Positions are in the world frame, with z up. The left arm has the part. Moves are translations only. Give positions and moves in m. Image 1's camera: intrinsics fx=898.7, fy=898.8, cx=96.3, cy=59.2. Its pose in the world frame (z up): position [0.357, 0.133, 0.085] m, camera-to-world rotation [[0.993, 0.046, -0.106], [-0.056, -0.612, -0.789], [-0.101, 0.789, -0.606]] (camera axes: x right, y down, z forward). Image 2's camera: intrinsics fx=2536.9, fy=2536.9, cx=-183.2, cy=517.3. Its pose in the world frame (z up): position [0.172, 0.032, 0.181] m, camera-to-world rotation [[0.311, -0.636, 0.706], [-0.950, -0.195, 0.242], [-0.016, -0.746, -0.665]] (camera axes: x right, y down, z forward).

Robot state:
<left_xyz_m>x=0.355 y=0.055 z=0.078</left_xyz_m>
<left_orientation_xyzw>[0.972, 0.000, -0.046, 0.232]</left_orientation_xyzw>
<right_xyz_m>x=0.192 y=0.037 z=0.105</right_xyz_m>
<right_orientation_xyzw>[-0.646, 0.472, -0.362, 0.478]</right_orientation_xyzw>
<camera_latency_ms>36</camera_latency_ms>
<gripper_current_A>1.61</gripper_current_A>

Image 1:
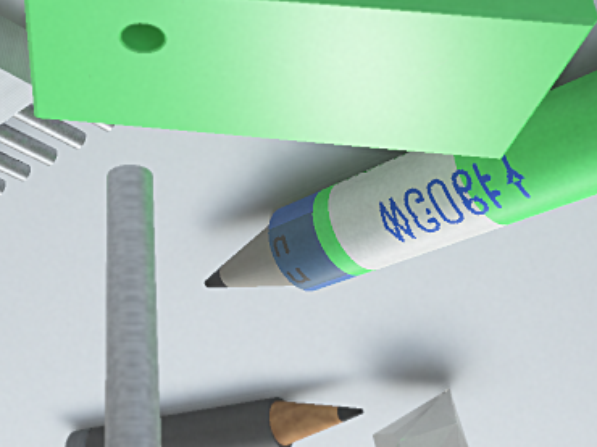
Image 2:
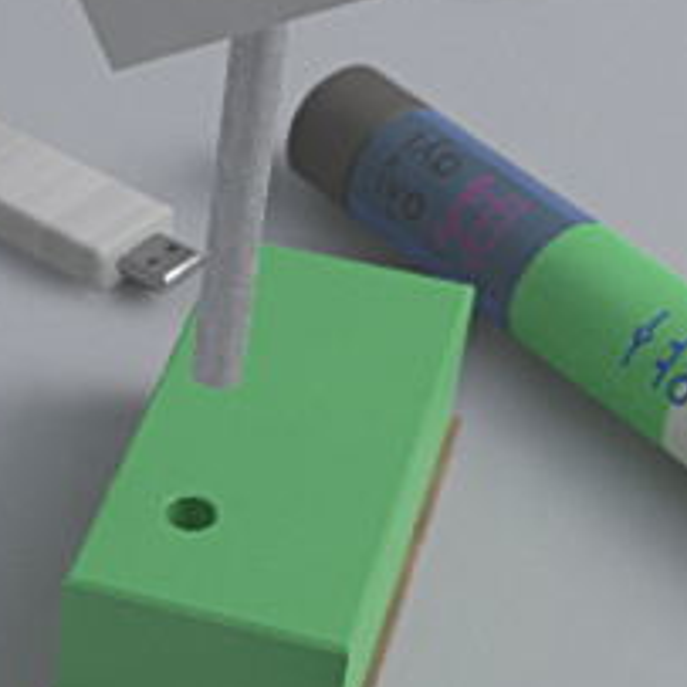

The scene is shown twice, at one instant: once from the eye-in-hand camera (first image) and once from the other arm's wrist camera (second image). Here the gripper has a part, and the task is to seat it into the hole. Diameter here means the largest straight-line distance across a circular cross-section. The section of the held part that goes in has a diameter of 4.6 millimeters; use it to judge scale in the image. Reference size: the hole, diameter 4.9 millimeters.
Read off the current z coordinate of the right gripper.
0.105
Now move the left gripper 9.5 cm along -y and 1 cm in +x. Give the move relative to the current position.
x=0.010 y=-0.095 z=0.000
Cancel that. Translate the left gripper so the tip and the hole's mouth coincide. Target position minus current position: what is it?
x=0.000 y=0.001 z=-0.017
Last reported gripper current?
1.61 A
